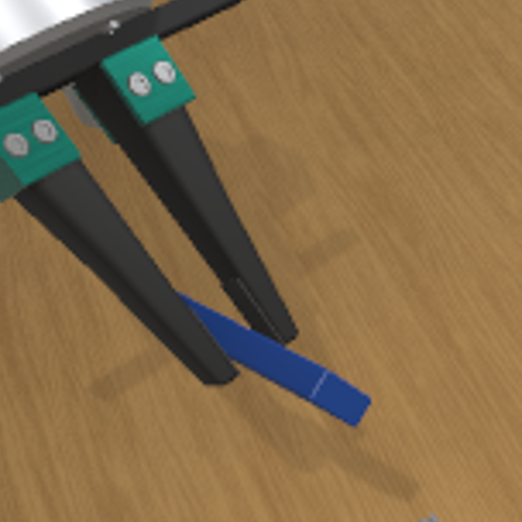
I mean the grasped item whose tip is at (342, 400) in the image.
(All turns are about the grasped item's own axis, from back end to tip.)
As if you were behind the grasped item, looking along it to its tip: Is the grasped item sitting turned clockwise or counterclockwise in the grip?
clockwise
